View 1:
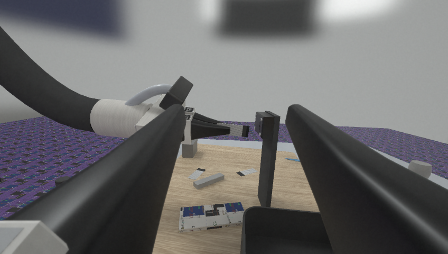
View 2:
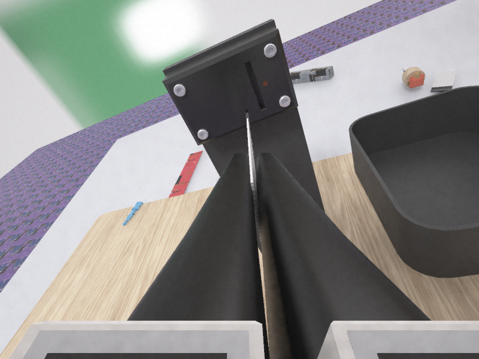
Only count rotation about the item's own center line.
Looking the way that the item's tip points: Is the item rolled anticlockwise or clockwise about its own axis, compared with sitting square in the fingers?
anticlockwise

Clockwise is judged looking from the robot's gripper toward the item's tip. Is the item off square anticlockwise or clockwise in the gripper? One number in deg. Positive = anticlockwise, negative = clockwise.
9

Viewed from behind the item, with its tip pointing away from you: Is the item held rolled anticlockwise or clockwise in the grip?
anticlockwise
